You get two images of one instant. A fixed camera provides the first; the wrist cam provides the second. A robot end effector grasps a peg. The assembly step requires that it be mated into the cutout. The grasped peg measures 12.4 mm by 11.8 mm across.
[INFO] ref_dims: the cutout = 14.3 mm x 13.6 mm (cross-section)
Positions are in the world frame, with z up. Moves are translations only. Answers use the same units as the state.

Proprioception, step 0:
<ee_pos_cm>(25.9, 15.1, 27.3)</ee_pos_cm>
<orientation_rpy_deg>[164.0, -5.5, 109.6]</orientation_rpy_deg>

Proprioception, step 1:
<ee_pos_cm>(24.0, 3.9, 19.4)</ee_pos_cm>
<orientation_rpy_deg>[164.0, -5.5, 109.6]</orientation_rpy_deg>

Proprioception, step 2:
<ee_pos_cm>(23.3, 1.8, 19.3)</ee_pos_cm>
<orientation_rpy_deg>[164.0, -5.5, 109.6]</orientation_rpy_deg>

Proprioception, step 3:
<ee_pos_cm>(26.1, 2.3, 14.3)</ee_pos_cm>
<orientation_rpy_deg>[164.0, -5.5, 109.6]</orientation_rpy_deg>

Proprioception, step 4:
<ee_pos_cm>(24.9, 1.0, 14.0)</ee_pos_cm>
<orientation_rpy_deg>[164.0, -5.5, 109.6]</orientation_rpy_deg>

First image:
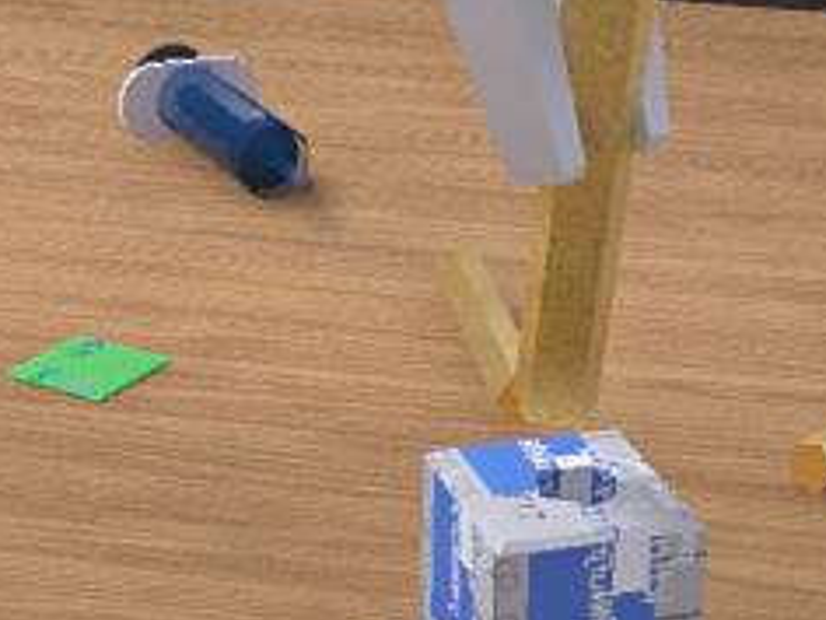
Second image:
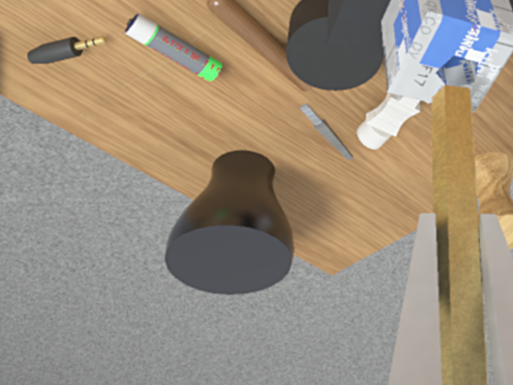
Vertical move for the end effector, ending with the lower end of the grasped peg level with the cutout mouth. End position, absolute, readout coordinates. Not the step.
(24.9, 1.0, 12.7)
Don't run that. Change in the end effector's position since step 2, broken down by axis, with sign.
(1.6, -0.8, -5.3)
